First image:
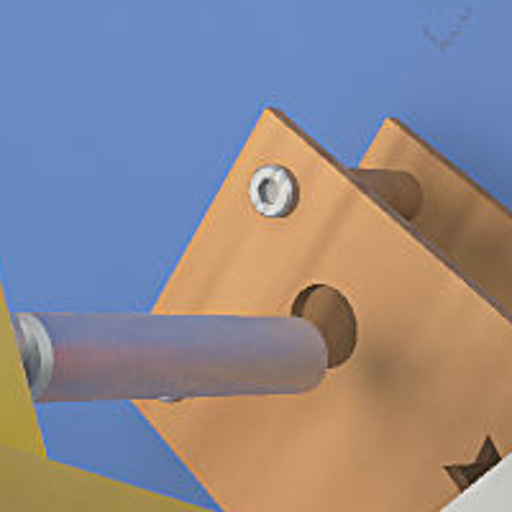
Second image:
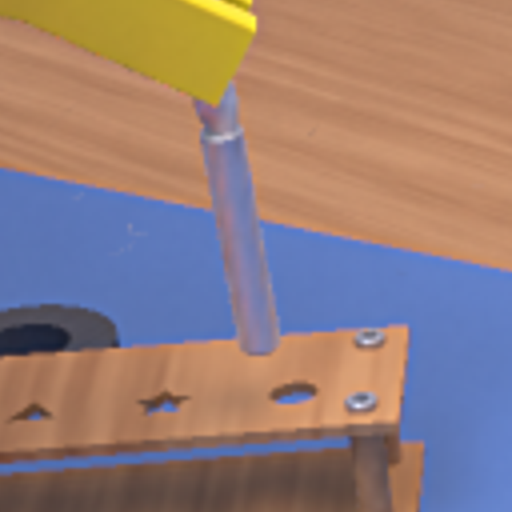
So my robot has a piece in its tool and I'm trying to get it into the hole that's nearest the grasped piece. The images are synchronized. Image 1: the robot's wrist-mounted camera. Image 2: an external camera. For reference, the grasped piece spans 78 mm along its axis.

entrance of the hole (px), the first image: [323, 325]
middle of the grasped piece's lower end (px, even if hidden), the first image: [299, 354]
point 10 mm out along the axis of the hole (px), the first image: [251, 329]
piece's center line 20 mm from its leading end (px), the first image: [149, 356]
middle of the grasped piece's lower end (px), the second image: [261, 348]
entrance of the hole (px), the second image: [293, 393]
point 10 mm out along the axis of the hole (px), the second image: [284, 330]
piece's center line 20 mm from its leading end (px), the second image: [238, 224]
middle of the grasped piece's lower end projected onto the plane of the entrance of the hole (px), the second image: [268, 396]
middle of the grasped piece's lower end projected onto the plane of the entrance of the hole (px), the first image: [355, 351]
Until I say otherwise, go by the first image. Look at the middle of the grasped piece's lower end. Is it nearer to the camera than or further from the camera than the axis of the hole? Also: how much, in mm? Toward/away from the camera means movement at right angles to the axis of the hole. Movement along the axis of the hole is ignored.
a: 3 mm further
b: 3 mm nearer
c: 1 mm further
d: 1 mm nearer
b
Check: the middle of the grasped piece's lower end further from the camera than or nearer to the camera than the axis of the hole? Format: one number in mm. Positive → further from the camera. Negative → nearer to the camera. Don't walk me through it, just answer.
-3
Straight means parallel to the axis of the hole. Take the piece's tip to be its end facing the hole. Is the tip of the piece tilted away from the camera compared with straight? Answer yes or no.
yes
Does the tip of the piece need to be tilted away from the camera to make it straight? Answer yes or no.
no
